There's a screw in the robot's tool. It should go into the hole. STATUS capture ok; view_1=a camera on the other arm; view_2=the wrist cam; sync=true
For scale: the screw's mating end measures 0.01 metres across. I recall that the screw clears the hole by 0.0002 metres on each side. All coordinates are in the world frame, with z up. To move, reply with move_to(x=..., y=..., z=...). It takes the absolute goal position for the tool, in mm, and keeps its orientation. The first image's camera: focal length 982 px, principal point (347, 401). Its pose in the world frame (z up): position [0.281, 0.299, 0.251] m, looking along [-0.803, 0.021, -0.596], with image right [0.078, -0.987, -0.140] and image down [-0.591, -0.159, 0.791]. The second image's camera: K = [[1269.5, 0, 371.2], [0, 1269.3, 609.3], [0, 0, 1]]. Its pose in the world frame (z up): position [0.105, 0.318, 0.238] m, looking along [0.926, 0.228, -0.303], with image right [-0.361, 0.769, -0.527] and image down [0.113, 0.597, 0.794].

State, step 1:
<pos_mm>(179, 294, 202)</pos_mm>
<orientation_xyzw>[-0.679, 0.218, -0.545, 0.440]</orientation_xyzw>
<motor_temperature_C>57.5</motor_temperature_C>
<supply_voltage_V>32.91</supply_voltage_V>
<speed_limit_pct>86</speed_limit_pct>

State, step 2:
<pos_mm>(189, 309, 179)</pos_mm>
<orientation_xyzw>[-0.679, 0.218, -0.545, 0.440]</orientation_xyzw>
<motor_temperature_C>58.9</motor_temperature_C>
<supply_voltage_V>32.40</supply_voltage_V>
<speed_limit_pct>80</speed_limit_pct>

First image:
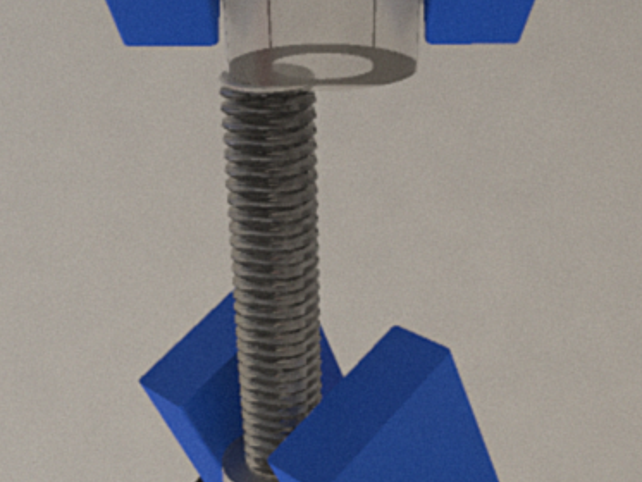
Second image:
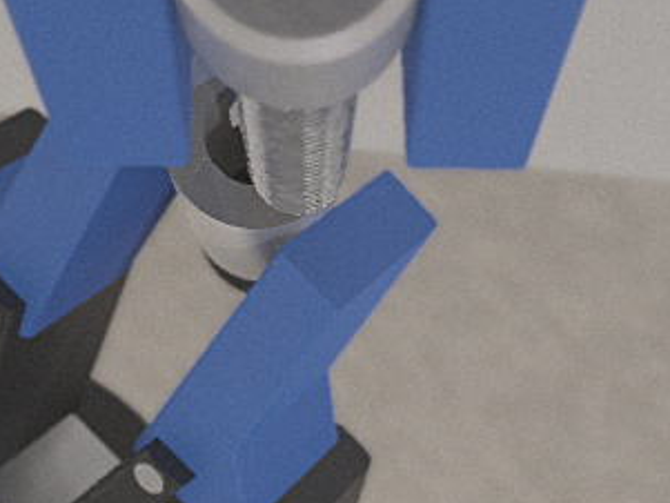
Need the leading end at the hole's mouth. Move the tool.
move_to(x=191, y=304, z=178)
